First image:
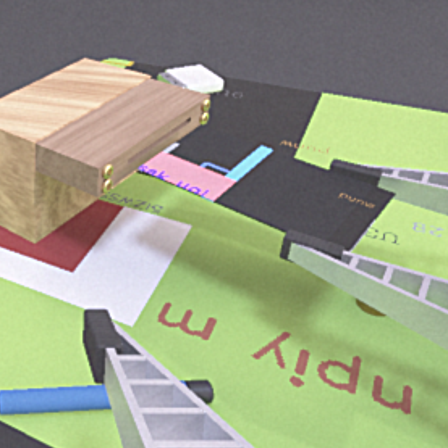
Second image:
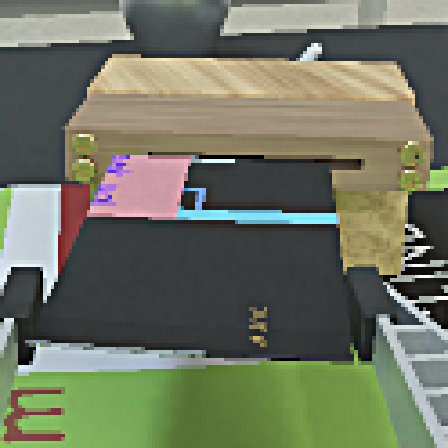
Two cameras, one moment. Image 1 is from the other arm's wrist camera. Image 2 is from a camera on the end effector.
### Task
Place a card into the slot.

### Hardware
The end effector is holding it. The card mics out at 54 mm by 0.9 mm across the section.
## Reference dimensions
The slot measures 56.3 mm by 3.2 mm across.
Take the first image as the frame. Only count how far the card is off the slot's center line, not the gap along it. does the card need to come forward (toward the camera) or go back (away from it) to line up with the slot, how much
back, 8.9 mm

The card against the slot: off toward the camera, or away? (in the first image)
toward the camera

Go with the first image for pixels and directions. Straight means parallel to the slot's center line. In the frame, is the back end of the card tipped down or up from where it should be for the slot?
down

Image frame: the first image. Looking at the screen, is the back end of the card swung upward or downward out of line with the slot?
downward

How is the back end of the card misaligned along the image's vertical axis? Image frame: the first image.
Tilted down
